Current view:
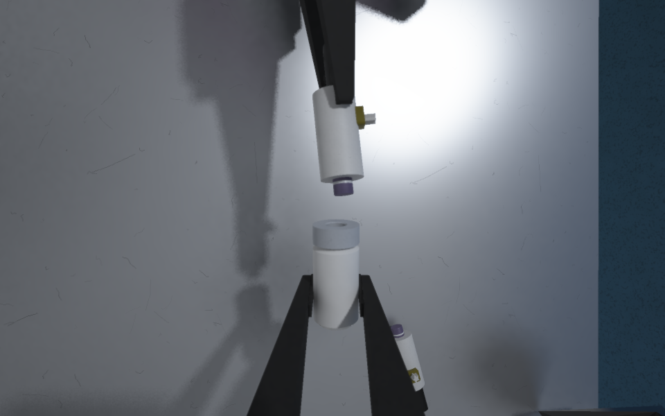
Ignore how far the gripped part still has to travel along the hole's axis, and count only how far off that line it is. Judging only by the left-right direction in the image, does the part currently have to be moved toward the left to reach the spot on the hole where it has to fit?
Yes

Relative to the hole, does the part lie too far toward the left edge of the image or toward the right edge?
It lies too far toward the right edge.

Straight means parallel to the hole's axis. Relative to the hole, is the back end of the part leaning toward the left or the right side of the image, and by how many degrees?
Toward the left side, 6 degrees

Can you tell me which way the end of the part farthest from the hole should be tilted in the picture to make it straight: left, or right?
Right

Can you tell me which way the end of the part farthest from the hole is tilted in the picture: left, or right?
Left

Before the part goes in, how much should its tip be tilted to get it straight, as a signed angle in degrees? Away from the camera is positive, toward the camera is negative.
+16°

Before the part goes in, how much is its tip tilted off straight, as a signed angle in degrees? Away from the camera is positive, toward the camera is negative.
-16°
